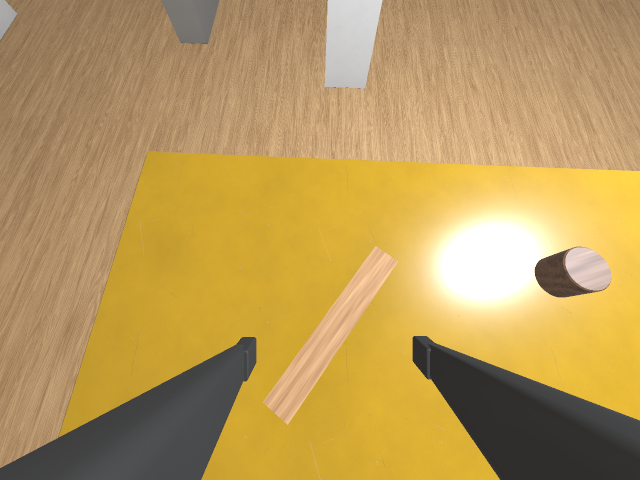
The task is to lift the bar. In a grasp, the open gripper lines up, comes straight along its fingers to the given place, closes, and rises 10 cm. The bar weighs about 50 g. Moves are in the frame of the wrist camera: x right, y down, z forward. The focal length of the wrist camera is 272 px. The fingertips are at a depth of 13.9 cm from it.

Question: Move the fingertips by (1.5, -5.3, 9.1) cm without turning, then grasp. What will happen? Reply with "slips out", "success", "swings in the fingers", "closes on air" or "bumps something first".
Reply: closes on air
